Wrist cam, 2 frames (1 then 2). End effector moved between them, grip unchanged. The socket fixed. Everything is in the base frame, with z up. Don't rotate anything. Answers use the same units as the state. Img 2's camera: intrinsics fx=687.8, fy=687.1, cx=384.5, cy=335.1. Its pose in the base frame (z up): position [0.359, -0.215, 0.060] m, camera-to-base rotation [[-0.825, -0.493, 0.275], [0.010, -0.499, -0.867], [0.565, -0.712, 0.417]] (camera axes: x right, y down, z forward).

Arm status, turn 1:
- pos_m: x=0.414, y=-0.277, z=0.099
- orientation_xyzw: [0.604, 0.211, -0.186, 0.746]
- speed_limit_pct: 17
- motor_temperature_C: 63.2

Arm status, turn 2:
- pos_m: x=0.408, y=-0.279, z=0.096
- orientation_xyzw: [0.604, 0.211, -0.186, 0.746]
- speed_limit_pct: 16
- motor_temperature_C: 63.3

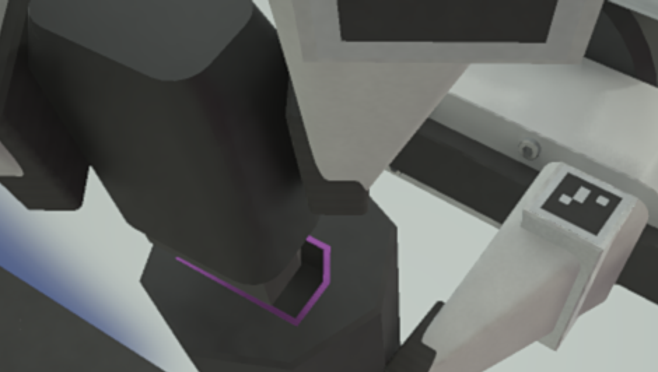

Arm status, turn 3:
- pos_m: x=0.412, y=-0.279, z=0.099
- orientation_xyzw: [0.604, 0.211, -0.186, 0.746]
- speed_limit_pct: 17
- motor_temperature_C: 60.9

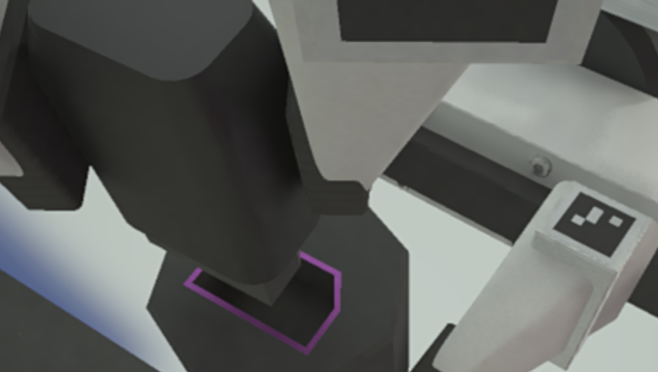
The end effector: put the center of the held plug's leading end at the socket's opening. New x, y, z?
x=0.407, y=-0.287, z=0.100

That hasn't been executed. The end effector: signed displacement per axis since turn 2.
x=0.004, y=0.000, z=0.003

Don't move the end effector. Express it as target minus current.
x=0.000, y=0.000, z=0.000
